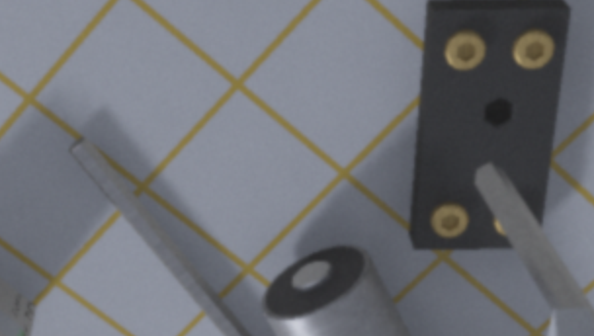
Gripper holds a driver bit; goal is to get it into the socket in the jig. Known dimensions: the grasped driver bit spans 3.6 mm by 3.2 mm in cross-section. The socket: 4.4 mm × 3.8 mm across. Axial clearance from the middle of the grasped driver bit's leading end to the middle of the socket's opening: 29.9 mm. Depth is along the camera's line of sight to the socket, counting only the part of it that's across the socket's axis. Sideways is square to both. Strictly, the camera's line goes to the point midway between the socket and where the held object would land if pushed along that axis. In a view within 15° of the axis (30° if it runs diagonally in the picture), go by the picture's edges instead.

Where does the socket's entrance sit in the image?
(499, 112)

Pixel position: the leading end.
(488, 175)

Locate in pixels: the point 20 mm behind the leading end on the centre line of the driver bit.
(535, 250)

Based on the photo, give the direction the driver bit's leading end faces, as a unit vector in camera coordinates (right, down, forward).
[-0.06, -0.49, 0.87]

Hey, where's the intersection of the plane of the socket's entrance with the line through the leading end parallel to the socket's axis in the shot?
(445, 90)

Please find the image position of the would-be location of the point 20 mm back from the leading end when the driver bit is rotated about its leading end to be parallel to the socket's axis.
(525, 250)

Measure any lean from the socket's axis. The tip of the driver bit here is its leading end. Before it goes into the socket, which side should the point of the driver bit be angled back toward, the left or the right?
It should be angled back toward the right.

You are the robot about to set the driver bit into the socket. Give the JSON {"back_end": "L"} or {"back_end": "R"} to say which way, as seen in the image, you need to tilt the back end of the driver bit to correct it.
{"back_end": "L"}

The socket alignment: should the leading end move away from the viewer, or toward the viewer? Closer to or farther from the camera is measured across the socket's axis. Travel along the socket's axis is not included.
Away

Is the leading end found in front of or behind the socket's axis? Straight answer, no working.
In front

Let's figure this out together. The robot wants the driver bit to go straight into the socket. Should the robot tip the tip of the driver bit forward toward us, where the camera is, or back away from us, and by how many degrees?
Back away from us, 2 degrees.

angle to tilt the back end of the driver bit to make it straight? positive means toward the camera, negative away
+2°
